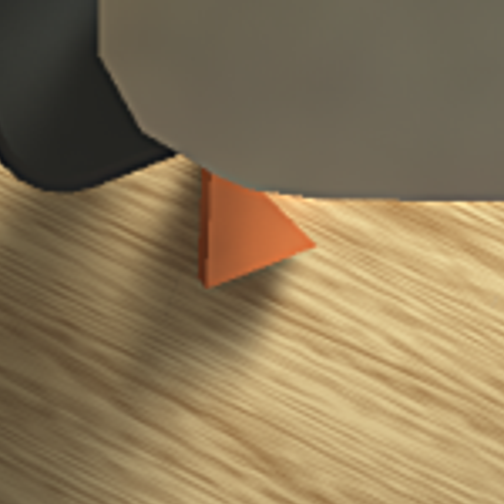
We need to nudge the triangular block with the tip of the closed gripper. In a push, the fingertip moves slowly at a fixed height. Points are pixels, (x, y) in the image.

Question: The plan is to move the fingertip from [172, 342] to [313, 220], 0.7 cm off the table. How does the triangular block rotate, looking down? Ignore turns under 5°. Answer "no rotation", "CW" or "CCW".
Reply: CCW
